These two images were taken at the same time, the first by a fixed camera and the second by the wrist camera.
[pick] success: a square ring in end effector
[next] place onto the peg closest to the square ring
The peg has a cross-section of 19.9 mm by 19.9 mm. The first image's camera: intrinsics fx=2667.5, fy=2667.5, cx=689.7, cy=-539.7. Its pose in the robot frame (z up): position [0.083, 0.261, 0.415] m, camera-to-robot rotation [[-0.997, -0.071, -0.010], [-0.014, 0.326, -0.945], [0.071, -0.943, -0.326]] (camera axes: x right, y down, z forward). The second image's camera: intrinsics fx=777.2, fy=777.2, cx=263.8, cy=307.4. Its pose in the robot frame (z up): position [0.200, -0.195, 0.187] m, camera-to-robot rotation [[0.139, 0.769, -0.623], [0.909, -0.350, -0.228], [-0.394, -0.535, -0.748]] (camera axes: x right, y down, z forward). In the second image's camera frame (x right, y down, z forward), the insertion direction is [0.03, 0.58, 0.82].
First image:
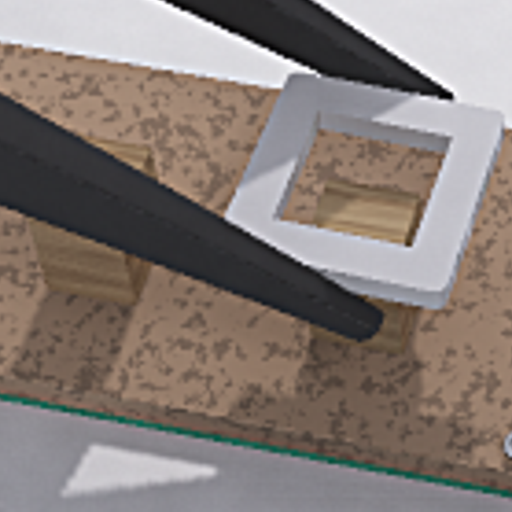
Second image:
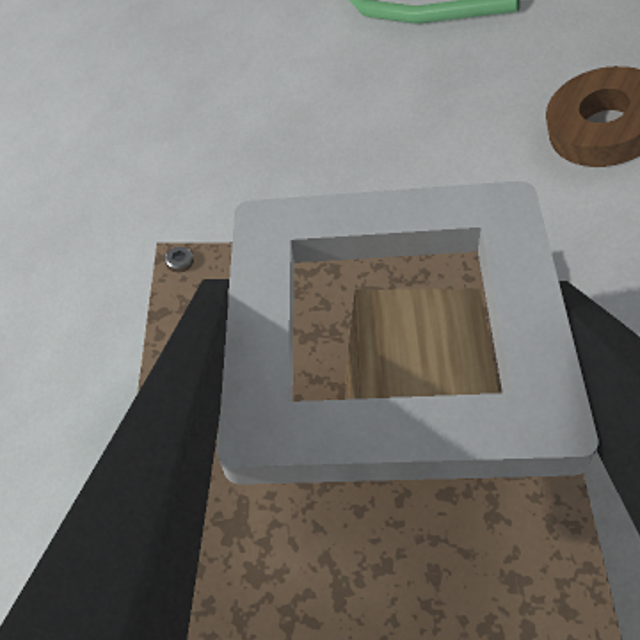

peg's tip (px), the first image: (359, 226)
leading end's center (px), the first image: (364, 195)
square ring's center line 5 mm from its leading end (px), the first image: (364, 179)
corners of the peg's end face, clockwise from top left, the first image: (327, 177), (420, 194), (392, 277), (297, 260)
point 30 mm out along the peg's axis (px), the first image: (347, 138)
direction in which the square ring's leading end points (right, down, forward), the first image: [-0.05, 0.82, 0.57]
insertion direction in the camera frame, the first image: [0.00, 0.77, 0.64]
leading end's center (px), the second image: (390, 331)
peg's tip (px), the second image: (423, 341)
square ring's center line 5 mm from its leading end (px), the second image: (390, 311)
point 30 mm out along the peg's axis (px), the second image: (457, 207)
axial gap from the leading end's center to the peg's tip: 3.2 mm
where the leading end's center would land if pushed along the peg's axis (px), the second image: (388, 343)
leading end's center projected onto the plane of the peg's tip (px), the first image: (366, 204)

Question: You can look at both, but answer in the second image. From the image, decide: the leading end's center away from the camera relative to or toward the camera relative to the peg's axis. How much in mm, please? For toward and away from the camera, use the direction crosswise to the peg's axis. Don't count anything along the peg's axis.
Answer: toward, 1.6 mm

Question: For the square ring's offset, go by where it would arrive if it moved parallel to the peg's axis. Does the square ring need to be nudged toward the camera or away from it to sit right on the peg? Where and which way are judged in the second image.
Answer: Away from it

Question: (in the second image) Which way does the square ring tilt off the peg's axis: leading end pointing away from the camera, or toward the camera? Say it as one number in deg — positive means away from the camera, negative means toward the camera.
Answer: 0

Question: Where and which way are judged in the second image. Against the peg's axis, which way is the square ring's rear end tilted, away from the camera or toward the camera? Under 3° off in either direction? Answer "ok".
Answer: ok

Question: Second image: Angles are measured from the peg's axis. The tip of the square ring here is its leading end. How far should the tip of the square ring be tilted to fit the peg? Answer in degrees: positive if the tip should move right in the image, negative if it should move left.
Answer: -6°

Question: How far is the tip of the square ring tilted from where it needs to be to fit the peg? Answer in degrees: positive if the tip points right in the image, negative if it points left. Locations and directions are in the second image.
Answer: +6°

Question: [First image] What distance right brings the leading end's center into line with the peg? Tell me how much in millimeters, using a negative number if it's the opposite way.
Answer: -1.9

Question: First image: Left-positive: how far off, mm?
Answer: -1.9 mm
